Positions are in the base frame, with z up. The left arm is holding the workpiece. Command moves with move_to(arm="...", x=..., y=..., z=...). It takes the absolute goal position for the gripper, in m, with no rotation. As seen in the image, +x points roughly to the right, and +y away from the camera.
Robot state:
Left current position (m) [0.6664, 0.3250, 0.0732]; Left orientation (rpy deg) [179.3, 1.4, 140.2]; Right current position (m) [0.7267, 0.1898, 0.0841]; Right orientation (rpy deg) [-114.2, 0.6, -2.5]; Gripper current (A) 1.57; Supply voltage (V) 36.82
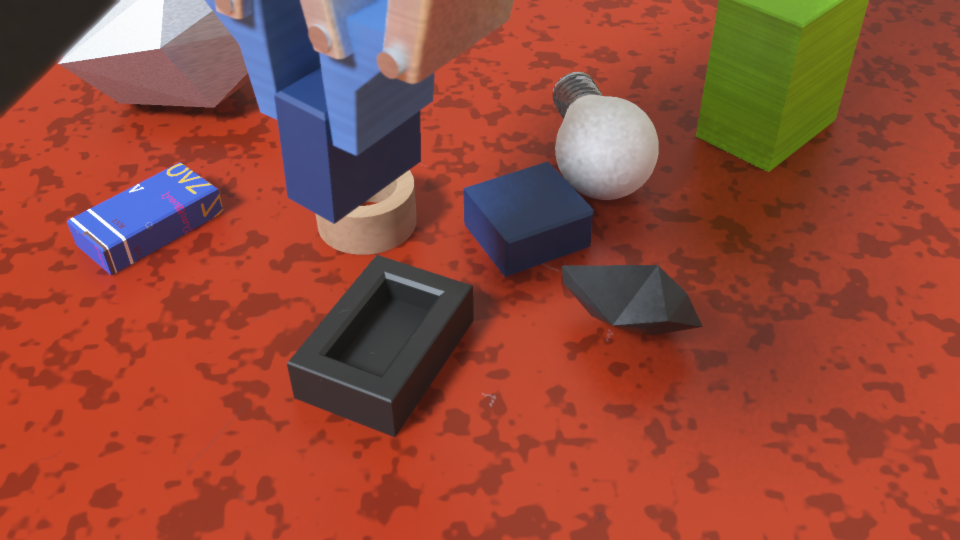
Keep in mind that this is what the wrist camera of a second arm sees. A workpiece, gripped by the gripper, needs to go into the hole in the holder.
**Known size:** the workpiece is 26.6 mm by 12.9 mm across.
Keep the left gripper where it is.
move_to(arm="left", x=0.6664, y=0.3250, z=0.0732)

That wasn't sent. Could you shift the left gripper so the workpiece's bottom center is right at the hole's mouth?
move_to(arm="left", x=0.6689, y=0.3244, z=0.0323)

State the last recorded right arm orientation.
[-114.2, 0.6, -2.5]
